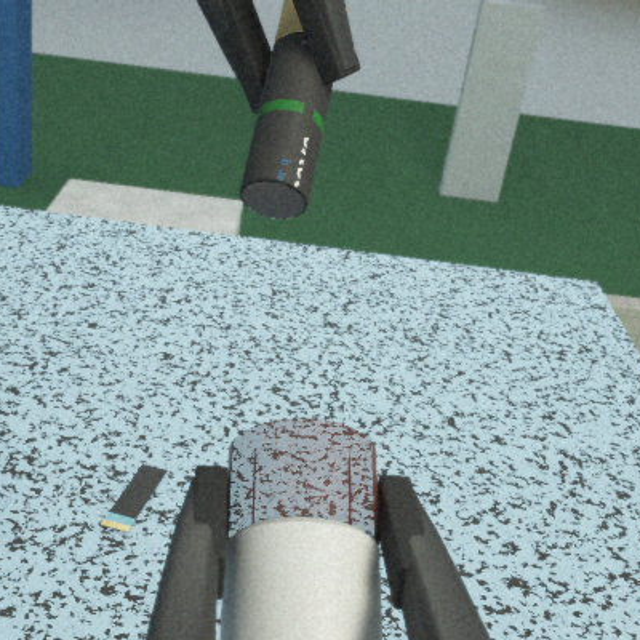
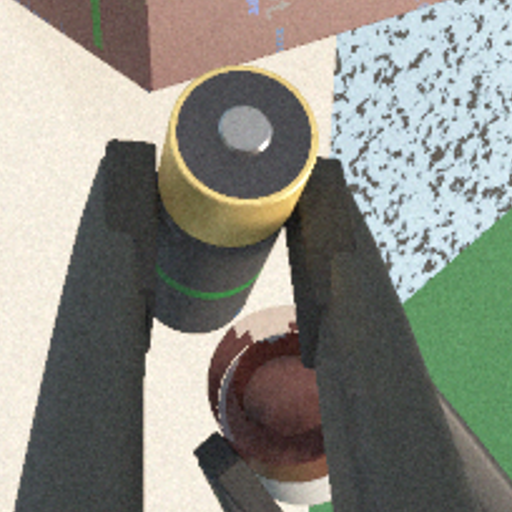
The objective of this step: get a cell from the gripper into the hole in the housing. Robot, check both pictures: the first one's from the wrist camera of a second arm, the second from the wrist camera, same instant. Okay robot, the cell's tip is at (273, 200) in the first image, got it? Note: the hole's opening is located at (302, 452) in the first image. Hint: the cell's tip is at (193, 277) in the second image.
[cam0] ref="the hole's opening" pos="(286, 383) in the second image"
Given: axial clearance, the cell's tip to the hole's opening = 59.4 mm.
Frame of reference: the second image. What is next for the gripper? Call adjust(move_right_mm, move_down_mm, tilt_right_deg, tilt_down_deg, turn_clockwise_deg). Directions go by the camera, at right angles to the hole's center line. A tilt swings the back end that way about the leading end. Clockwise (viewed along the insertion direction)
adjust(7.5, 0.1, -12, -1, 0)
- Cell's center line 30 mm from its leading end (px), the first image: (299, 81)
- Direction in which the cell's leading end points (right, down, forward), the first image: [-0.20, 0.92, -0.33]
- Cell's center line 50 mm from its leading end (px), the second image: (243, 133)
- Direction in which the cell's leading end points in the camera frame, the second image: [-0.03, 0.40, 0.92]
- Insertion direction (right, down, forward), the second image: [0.18, 0.41, 0.89]
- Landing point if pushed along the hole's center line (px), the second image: (238, 384)
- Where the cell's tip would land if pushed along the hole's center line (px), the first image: (266, 462)
